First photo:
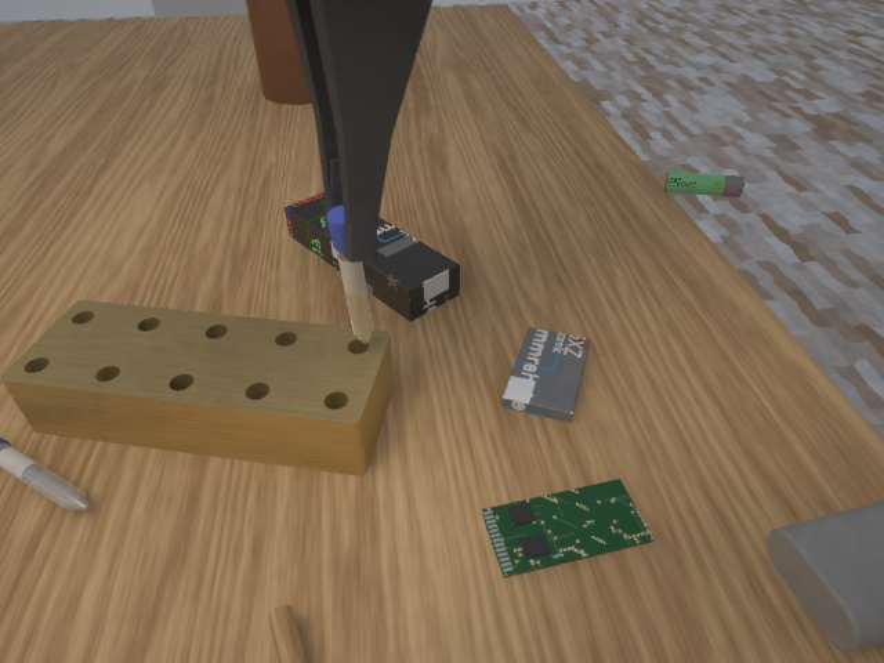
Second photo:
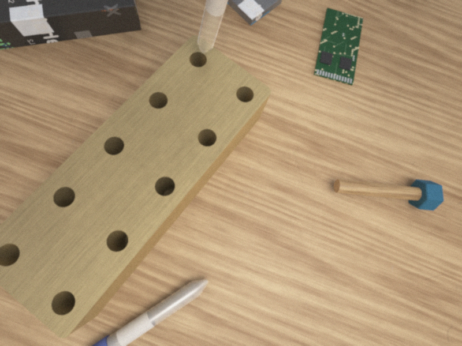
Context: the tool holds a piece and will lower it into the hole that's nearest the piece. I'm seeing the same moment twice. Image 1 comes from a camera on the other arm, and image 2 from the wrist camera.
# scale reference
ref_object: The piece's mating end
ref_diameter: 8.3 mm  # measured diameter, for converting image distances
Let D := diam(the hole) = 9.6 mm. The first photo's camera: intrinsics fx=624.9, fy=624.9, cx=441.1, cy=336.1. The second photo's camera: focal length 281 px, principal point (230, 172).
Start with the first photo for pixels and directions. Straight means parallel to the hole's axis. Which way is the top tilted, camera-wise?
Toward the camera.
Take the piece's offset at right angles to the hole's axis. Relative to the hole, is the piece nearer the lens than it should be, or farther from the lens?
Nearer
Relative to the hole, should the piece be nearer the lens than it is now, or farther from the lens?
Farther
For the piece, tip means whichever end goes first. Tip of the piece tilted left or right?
Right
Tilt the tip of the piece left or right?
Left
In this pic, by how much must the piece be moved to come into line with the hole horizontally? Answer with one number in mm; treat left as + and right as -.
+3.3 mm
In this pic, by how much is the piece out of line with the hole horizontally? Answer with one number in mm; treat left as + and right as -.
-3.3 mm
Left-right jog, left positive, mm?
3.3 mm
